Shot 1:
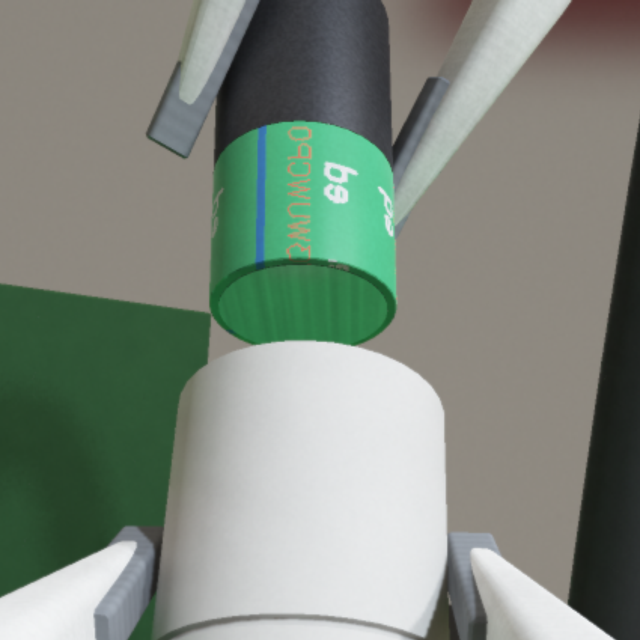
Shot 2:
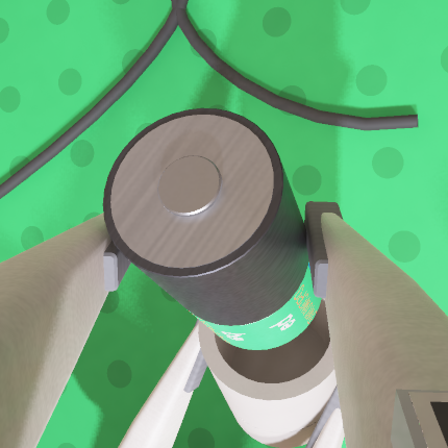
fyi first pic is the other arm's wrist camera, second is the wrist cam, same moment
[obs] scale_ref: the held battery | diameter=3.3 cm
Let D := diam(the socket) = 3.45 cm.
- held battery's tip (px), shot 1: (303, 311)
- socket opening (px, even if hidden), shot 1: (311, 421)
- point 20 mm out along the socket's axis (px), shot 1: (316, 324)
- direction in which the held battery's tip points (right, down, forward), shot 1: [0.01, 0.96, -0.27]
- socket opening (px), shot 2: (273, 324)
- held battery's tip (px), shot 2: (260, 286)
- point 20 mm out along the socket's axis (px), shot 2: (267, 297)
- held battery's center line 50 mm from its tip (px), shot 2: (207, 211)
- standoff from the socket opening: 23 mm
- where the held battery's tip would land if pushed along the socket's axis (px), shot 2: (267, 318)
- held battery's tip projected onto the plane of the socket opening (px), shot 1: (297, 423)
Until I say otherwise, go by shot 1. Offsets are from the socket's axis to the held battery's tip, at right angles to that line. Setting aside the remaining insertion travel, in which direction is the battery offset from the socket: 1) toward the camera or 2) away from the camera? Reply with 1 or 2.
2
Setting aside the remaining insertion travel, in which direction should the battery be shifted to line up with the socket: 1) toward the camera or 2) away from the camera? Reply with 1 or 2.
1
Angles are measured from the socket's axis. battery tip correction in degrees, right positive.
-2
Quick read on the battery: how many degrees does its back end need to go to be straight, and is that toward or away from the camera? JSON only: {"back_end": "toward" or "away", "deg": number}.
{"back_end": "away", "deg": 9}
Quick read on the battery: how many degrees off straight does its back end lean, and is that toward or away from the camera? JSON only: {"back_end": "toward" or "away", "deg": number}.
{"back_end": "toward", "deg": 9}
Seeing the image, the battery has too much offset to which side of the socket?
The left
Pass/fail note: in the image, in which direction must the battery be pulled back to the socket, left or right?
Right
